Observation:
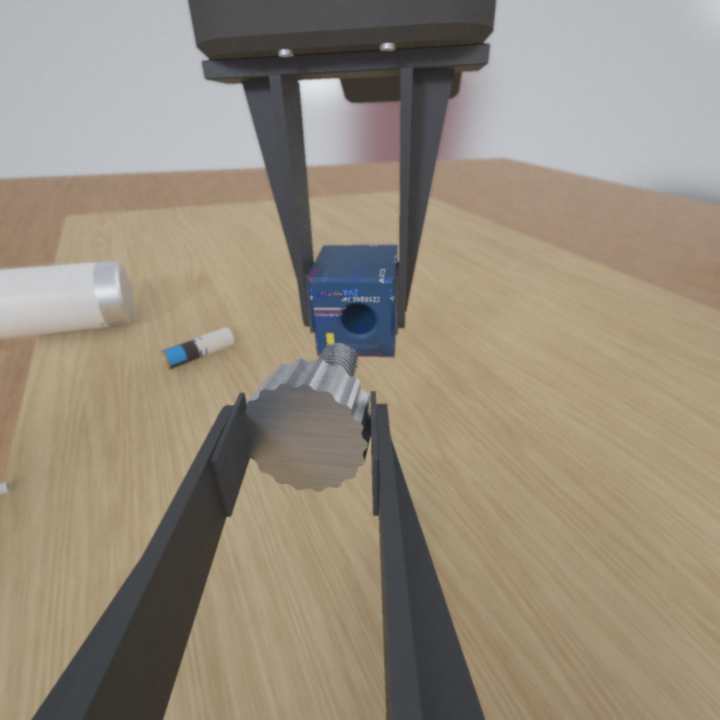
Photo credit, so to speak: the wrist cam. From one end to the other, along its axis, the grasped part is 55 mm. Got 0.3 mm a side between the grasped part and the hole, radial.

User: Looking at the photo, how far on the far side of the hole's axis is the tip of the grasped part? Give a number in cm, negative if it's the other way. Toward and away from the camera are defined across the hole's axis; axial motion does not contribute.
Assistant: 0.17
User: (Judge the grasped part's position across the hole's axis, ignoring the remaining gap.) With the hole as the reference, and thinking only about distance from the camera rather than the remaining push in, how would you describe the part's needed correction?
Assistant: Closer to the camera
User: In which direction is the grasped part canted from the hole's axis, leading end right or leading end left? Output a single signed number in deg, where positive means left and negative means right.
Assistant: -5
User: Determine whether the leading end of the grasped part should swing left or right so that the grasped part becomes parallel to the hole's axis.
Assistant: left
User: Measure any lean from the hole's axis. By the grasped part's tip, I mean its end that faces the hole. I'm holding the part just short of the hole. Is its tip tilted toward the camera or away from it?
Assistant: Away from the camera.
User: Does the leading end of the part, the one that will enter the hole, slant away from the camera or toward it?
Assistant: away
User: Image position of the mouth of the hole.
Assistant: (358, 321)
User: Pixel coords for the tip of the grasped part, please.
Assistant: (339, 359)
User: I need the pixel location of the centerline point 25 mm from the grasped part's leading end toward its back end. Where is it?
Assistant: (325, 390)
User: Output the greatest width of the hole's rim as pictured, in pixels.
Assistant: 36
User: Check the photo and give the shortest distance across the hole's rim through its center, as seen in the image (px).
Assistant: 31
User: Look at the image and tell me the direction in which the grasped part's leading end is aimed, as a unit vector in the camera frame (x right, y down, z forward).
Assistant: [0.16, -0.43, 0.89]
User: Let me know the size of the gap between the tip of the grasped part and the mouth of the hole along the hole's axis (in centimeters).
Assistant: 3.04
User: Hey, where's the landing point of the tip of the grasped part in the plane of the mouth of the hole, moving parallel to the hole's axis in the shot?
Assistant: (349, 322)
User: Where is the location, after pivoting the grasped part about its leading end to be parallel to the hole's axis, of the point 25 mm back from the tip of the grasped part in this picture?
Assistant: (329, 400)
